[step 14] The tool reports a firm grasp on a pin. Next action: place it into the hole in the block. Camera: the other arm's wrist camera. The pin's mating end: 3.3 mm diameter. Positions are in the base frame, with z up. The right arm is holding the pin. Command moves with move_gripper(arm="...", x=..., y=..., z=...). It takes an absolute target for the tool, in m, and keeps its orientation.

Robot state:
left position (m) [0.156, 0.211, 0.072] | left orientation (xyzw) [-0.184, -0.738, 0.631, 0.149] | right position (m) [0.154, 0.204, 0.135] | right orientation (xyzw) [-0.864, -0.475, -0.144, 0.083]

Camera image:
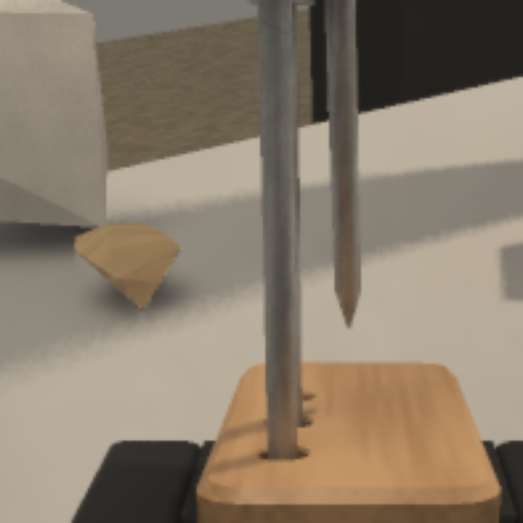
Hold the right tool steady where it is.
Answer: move_gripper(arm="right", x=0.154, y=0.204, z=0.135)
